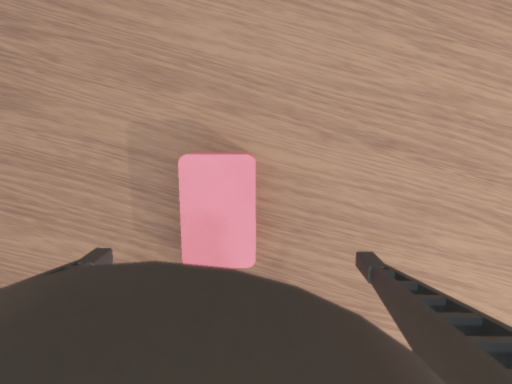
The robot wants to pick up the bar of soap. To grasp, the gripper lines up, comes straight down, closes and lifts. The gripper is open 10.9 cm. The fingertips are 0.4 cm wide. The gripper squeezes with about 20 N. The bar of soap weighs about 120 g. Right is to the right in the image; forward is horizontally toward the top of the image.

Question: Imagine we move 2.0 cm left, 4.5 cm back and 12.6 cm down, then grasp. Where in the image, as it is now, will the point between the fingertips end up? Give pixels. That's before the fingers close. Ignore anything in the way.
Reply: (221, 252)

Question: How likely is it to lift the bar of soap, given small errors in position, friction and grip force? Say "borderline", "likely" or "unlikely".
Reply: likely
